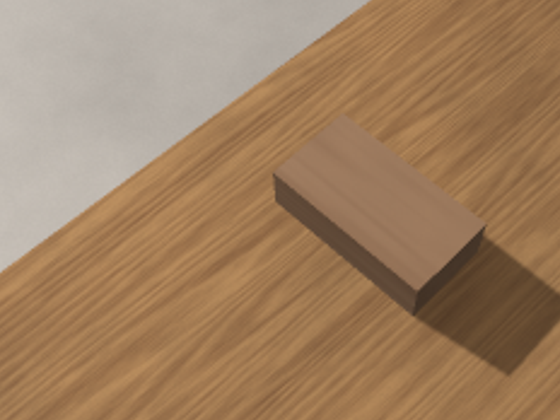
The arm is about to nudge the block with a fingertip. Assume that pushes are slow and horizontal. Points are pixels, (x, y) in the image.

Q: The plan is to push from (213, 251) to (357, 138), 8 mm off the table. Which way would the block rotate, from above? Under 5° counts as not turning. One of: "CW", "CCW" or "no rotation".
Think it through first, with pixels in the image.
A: In the image, it goes mostly right.
The center of mass is at (376, 212).
The push's line passes above the center of mass.
Pushing right, above the center of mass, turns it clockwise.
Answer: CW
